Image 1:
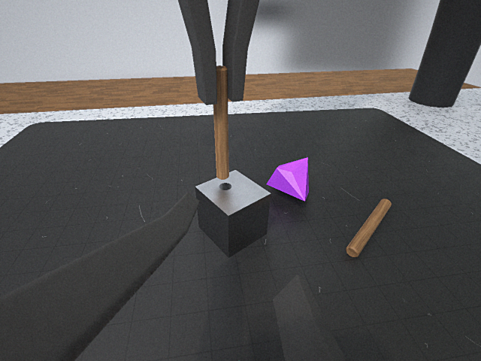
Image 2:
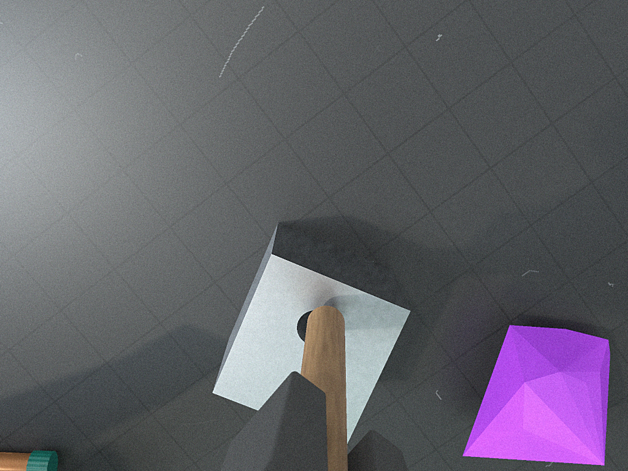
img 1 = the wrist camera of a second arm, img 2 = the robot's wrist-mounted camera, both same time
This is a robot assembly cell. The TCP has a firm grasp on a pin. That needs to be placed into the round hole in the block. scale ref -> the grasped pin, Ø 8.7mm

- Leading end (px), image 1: [222, 176]
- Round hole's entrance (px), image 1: [225, 186]
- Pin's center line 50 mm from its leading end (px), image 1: [220, 108]
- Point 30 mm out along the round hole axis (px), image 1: [224, 148]
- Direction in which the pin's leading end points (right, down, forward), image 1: [0.00, 0.82, 0.58]
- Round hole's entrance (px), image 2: [315, 327]
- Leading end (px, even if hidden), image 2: [326, 322]
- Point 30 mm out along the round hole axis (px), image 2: [316, 379]
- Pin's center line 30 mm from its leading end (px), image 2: [323, 376]
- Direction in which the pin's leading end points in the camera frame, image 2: [0.04, -0.23, 0.97]
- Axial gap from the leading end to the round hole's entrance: 5.6 mm
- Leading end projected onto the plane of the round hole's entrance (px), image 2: [325, 314]
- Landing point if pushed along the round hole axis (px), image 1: [223, 183]
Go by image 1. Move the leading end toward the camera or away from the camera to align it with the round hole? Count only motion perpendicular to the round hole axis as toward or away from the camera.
Toward
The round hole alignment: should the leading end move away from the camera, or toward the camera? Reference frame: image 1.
Toward
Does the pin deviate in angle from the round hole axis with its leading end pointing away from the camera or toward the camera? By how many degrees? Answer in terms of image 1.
Away, 3°
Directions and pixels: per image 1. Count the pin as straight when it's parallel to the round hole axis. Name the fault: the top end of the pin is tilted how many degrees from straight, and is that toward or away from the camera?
3 degrees toward the camera
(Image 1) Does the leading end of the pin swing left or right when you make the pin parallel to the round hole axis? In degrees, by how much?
Left, 1°
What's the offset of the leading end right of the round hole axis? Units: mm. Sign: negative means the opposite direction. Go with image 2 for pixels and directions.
2.6
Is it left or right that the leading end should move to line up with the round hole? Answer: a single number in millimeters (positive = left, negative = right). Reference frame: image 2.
2.6
